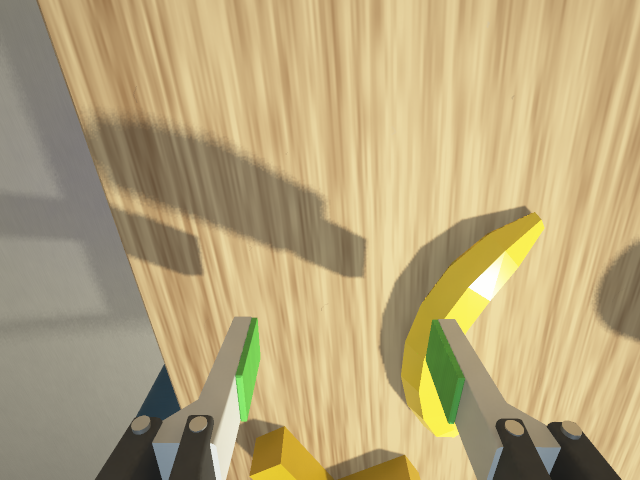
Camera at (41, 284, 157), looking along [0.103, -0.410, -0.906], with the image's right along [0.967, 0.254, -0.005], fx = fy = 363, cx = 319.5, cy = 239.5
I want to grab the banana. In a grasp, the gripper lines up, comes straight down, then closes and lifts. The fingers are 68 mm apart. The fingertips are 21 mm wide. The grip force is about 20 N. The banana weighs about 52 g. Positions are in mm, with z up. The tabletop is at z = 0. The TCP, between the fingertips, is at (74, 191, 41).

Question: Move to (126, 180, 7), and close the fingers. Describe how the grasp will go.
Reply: It's held firmly, and lifts cleanly.
